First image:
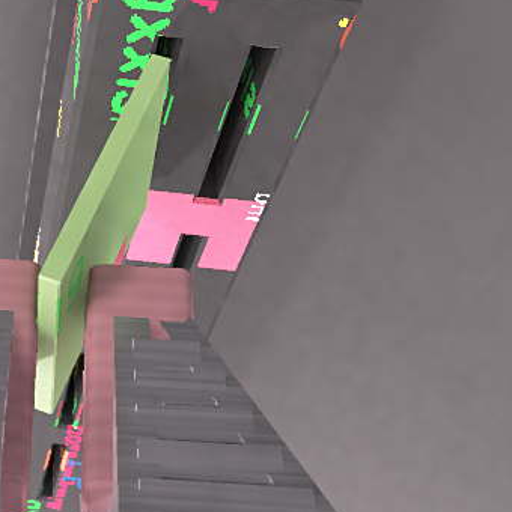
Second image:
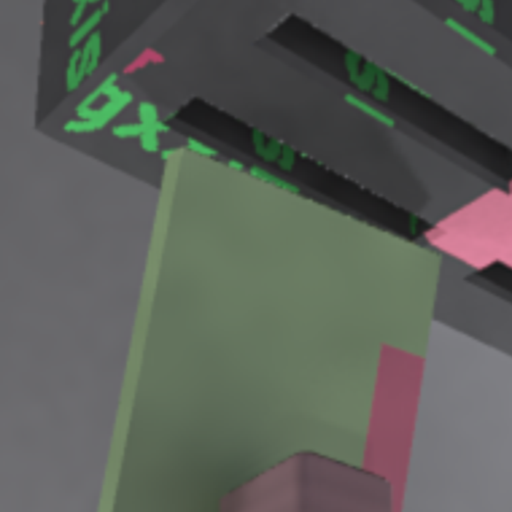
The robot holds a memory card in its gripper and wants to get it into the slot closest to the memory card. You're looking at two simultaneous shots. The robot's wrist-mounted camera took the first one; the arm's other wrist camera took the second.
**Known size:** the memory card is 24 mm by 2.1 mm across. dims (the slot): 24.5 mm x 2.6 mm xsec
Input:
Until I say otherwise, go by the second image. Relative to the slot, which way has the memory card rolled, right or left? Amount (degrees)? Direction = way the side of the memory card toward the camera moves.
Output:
5° left
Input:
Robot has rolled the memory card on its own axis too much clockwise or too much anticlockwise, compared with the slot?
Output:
anticlockwise
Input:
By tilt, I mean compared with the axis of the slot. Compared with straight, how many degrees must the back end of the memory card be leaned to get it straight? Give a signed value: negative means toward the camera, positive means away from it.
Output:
-15°
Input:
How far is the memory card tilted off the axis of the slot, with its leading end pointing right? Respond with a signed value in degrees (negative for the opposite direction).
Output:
+12
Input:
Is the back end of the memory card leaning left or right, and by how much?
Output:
Left, 12°
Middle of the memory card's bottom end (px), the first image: [149, 136]
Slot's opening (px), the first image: [148, 123]
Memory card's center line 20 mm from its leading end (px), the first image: [88, 263]
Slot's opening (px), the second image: [313, 181]
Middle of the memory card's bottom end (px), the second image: [313, 205]
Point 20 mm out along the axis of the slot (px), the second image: [324, 420]
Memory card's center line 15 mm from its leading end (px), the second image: [278, 401]
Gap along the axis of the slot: 2.3 mm
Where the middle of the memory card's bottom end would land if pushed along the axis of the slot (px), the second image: [311, 180]
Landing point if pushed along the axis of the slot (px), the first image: [149, 122]
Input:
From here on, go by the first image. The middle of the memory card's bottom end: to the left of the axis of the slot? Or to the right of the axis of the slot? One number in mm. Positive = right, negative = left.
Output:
0.0
